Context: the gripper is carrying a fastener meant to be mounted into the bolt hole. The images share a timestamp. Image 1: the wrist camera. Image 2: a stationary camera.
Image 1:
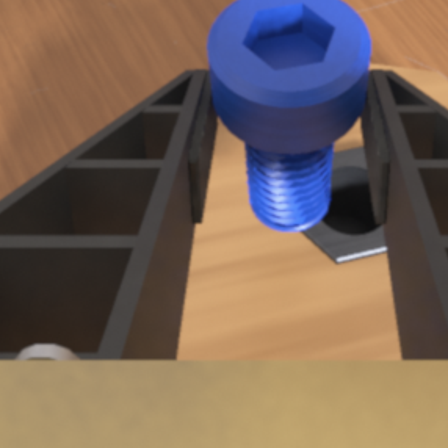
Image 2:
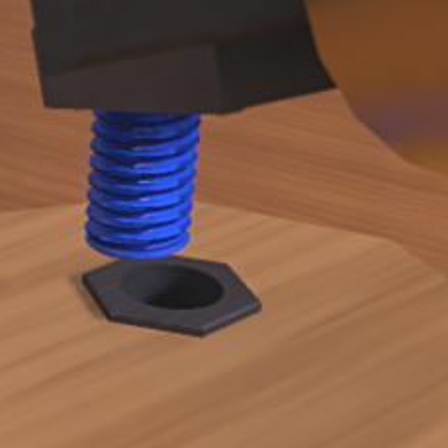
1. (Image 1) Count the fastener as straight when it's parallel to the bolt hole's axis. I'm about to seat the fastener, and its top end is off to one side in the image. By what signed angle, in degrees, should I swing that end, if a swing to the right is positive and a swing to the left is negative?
3°

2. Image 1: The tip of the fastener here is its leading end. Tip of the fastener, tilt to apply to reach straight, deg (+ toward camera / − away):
-2°

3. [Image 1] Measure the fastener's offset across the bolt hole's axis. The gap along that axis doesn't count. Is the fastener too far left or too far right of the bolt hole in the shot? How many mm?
Left, 13 mm

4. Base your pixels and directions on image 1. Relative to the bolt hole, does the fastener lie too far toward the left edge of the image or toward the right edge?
It lies too far toward the left edge.

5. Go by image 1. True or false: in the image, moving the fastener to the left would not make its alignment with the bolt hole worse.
False

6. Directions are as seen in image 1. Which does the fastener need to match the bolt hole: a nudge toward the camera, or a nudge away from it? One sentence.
It needs a nudge away from the camera.
